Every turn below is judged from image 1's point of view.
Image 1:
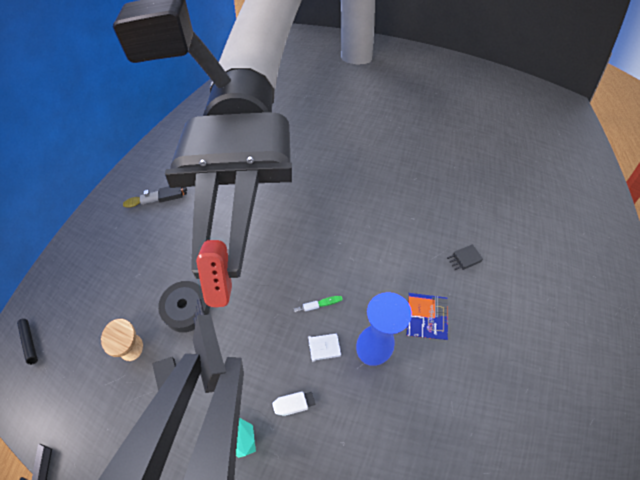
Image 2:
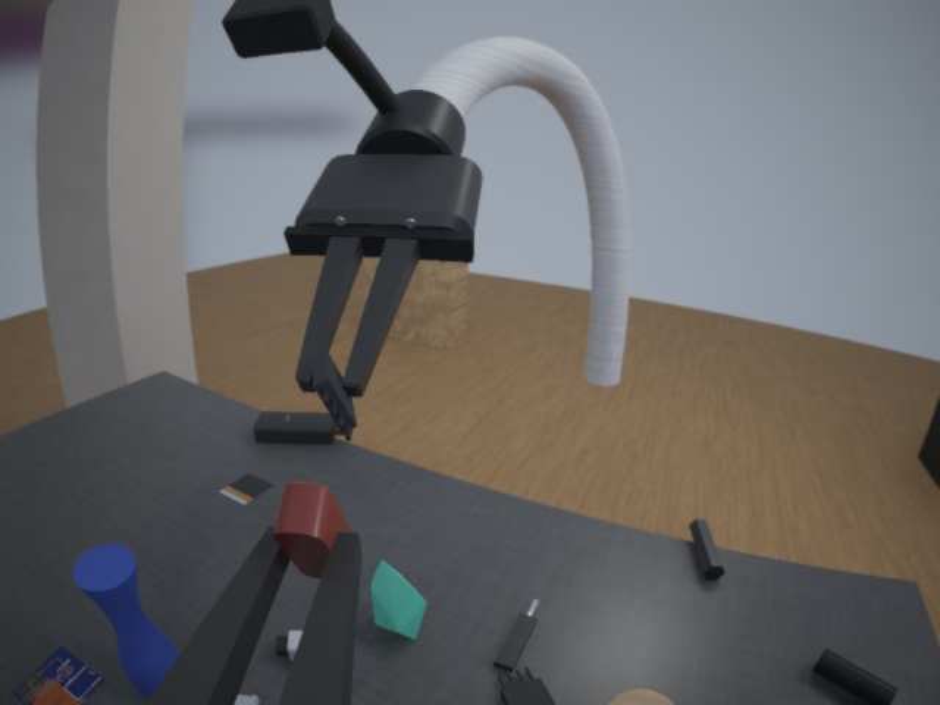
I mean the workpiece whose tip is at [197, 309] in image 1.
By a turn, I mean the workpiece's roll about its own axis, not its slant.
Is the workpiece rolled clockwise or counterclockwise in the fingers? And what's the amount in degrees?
clockwise, 24°
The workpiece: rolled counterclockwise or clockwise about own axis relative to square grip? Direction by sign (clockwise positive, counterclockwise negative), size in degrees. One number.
24
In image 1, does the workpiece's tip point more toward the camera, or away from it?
away
